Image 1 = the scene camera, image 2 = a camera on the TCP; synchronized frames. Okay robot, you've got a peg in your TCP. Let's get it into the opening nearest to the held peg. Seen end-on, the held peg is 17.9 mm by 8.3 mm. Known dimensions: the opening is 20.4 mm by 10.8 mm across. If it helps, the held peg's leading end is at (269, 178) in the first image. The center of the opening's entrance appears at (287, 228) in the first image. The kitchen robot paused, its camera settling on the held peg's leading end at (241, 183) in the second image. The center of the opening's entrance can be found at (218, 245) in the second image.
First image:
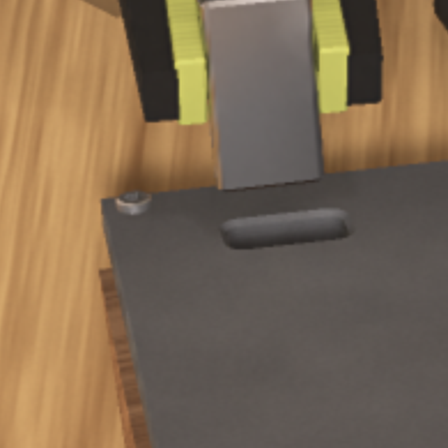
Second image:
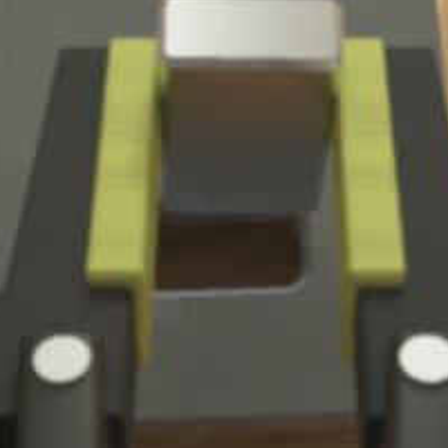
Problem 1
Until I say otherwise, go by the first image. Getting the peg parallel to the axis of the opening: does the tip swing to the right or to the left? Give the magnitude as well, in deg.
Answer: 1° left
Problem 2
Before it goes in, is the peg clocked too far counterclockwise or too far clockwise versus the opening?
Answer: clockwise
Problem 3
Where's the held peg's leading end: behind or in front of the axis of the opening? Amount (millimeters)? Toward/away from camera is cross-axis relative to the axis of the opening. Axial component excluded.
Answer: 3 mm in front
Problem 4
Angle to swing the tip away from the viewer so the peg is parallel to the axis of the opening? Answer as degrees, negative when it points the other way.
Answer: -2
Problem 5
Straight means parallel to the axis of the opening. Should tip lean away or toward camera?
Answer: toward
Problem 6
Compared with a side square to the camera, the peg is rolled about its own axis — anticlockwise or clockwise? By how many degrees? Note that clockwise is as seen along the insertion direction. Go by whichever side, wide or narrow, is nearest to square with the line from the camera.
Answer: 4° anticlockwise
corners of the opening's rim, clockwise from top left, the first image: (223, 222), (341, 209), (352, 235), (231, 248)
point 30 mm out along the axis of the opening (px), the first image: (277, 61)
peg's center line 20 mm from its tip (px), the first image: (260, 66)
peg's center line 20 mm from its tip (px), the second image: (246, 97)
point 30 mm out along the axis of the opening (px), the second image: (215, 132)
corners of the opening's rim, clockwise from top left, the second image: (133, 207), (300, 201), (305, 284), (134, 290)
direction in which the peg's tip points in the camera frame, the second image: [-0.03, 0.48, 0.87]
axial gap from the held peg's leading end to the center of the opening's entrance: 11 mm
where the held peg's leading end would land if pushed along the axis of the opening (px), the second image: (241, 221)
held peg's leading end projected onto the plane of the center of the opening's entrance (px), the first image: (273, 238)
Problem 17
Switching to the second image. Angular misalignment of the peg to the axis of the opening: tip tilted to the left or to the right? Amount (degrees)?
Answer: 1° left
